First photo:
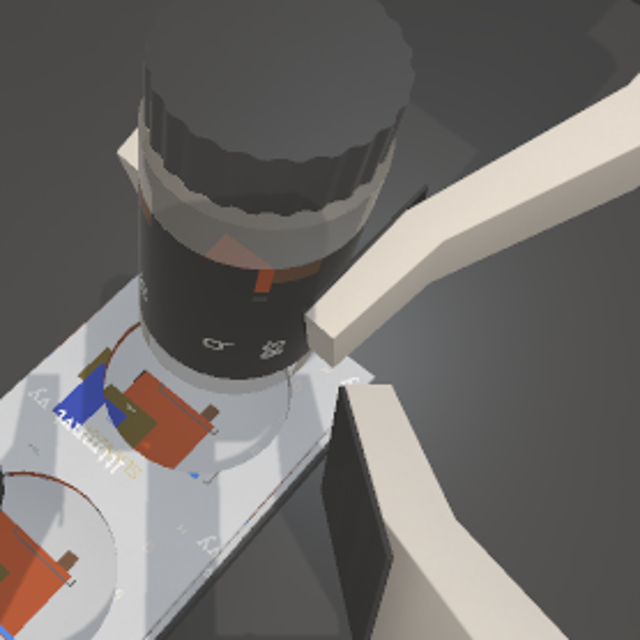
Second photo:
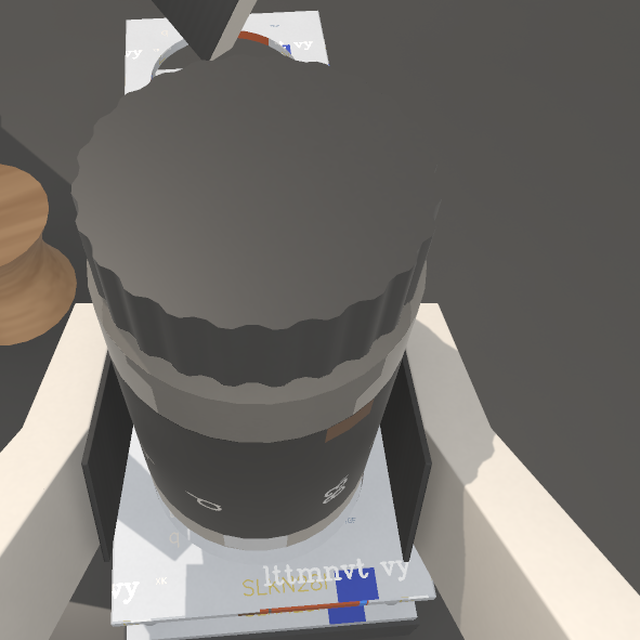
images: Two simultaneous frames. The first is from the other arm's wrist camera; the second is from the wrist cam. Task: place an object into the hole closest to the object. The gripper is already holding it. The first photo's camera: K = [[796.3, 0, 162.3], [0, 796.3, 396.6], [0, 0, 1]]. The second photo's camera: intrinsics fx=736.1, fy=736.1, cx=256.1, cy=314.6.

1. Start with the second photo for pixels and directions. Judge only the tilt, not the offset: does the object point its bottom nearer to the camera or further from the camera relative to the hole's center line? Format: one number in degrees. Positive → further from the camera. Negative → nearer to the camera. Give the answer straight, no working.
0
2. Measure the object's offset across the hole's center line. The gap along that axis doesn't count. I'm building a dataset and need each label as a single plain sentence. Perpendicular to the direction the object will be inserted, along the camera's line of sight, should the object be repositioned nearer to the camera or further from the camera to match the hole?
It should be repositioned further from the camera.
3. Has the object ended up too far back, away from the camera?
No
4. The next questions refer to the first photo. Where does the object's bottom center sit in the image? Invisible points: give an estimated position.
(229, 316)
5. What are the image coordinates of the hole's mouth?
(197, 384)
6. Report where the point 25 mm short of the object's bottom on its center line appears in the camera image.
(241, 255)
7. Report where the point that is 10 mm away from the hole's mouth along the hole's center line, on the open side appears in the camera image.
(199, 367)
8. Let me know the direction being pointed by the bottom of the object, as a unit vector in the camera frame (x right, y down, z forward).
[-0.02, 0.42, 0.91]
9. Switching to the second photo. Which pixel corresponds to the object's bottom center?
(256, 444)
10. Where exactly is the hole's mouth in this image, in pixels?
(258, 456)
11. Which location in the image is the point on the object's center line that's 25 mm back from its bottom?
(256, 386)
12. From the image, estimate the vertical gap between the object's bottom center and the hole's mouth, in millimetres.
26.3
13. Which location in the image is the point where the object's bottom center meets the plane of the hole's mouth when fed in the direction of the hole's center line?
(256, 489)
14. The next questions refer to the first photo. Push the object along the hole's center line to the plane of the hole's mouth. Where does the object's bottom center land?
(219, 366)
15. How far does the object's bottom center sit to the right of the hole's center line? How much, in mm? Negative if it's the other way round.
5.0
